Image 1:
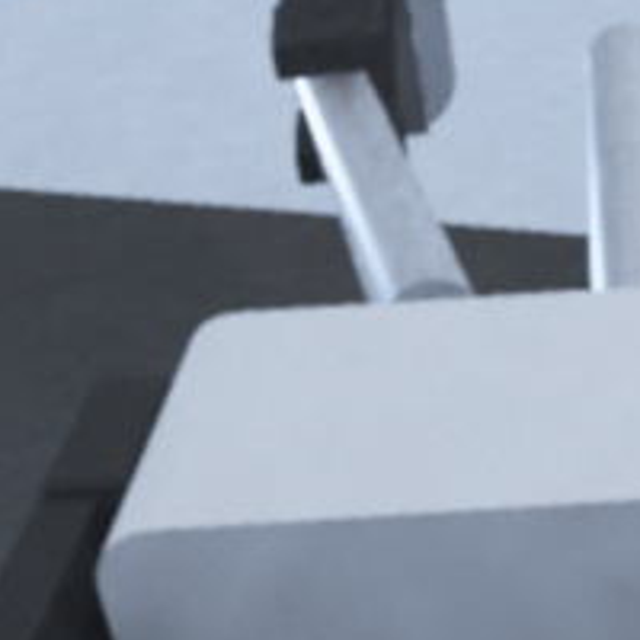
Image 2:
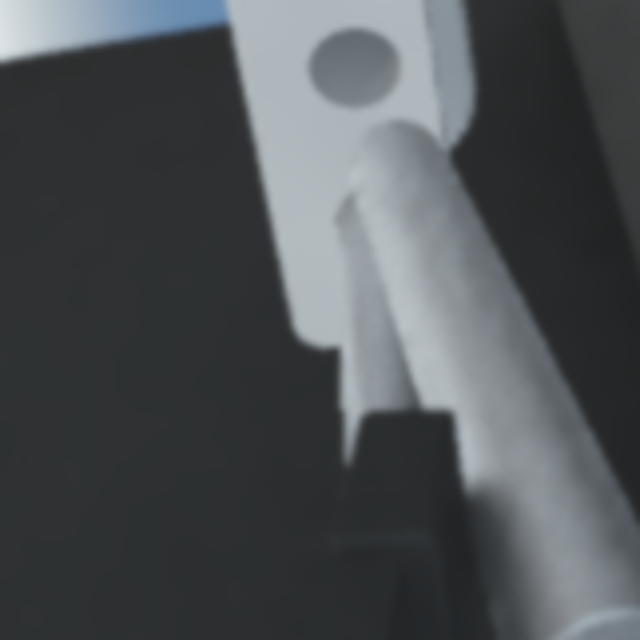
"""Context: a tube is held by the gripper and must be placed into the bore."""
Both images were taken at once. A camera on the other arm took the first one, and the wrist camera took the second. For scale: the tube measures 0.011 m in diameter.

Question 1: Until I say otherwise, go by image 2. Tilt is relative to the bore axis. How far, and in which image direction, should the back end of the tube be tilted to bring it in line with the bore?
5° to the left
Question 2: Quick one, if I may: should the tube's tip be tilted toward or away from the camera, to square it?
Toward
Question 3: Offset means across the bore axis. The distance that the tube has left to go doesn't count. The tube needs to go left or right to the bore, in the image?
Left
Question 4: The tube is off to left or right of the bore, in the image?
Right
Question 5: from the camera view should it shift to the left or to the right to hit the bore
to the left
